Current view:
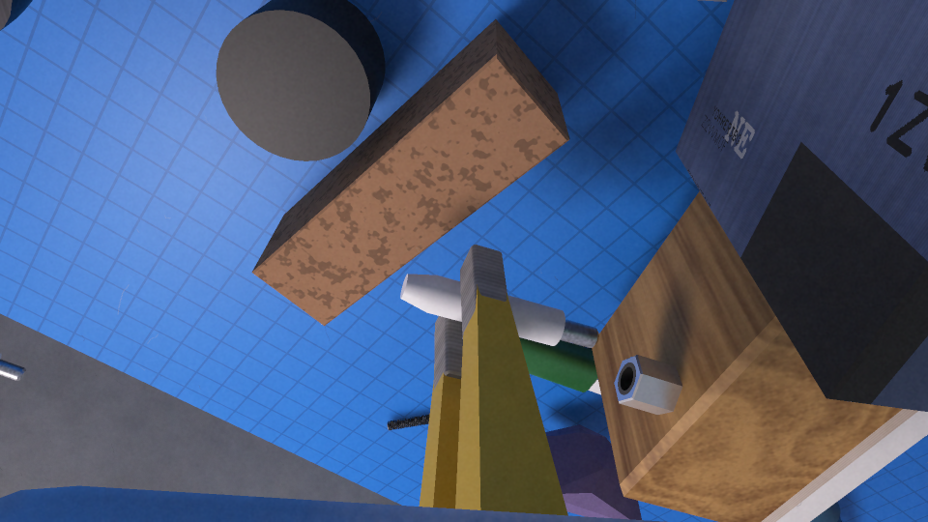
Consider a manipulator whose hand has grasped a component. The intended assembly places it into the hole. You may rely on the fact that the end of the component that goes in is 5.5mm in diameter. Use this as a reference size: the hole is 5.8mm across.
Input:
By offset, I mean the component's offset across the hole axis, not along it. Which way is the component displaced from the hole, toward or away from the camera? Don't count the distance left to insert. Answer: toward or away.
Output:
away
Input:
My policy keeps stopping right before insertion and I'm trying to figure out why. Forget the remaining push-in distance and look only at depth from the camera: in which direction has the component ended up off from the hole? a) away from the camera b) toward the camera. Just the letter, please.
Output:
a
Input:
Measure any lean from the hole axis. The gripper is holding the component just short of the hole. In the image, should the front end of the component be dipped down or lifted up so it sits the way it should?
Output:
down
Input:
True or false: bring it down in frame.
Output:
True
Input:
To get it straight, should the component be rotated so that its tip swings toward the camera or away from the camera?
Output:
Toward the camera
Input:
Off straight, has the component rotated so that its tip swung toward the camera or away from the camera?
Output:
Away from the camera
